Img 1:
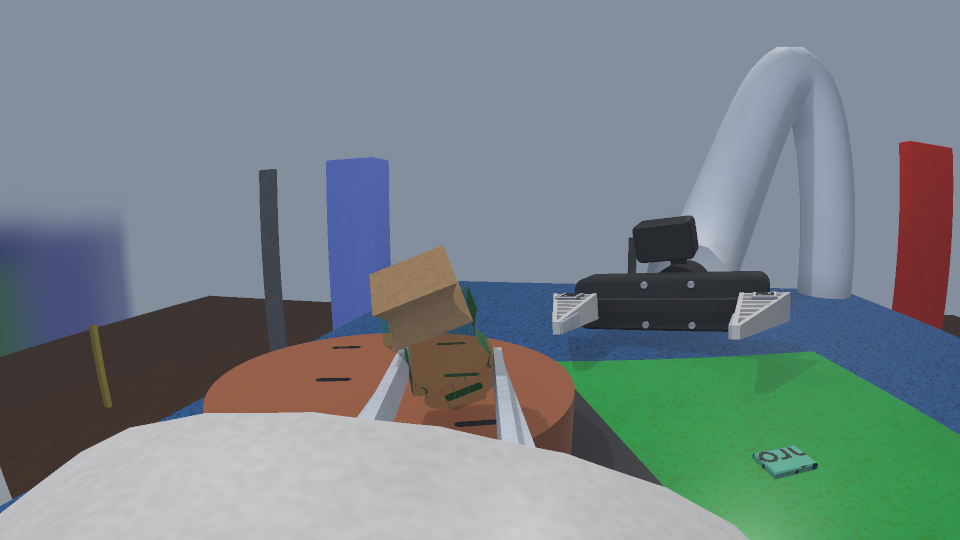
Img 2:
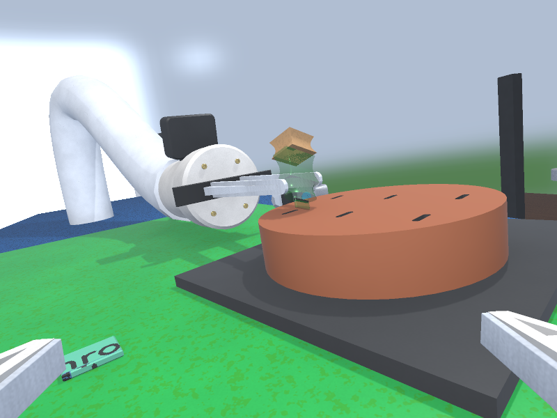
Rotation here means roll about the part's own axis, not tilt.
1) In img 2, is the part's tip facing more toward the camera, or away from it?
toward

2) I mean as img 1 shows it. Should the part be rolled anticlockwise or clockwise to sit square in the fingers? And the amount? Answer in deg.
clockwise, 13°

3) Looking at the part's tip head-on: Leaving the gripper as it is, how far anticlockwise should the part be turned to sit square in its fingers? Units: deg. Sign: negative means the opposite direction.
13
